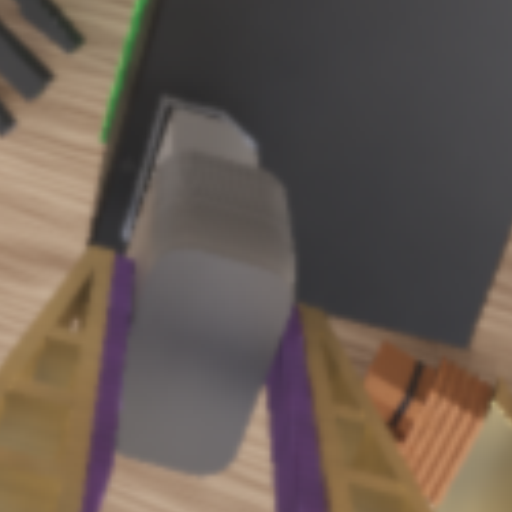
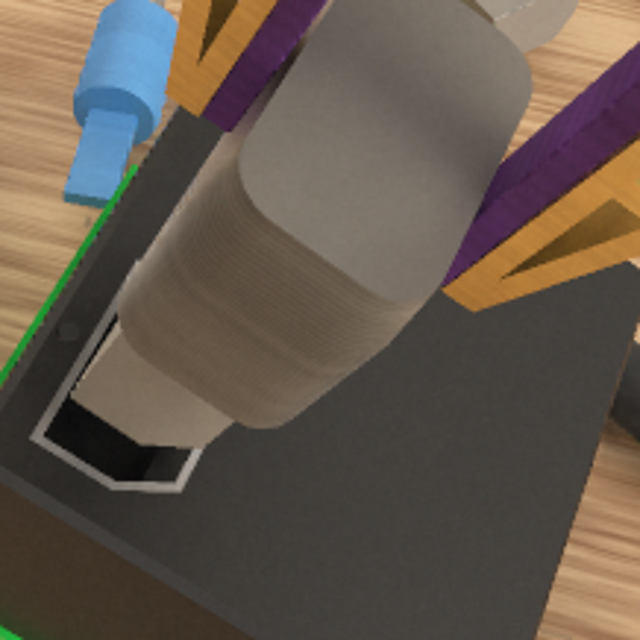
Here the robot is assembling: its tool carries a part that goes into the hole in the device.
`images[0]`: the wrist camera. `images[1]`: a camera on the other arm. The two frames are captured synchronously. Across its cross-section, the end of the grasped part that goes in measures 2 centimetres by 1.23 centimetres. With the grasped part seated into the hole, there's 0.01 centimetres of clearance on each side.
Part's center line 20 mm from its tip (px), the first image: [195, 266]
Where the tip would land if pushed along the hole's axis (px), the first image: [196, 169]

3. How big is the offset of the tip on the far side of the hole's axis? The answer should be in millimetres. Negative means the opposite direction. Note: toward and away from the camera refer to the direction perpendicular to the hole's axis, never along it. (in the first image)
-2
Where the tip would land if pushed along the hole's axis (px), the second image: [160, 372]
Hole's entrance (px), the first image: [192, 181]

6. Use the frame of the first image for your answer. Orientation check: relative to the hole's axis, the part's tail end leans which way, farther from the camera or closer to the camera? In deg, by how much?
0°
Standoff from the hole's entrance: 5 mm
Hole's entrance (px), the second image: [150, 386]
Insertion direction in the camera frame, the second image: [-0.35, 0.34, 0.87]
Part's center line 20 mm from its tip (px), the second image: [271, 252]
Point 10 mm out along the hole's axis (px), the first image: [191, 216]

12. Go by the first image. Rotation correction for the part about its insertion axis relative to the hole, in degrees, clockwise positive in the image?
-2

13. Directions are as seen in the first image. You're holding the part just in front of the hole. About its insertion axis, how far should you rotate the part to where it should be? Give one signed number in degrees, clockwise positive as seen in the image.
-2°
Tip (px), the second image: [178, 352]
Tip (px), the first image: [196, 185]
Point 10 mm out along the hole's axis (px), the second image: [189, 345]
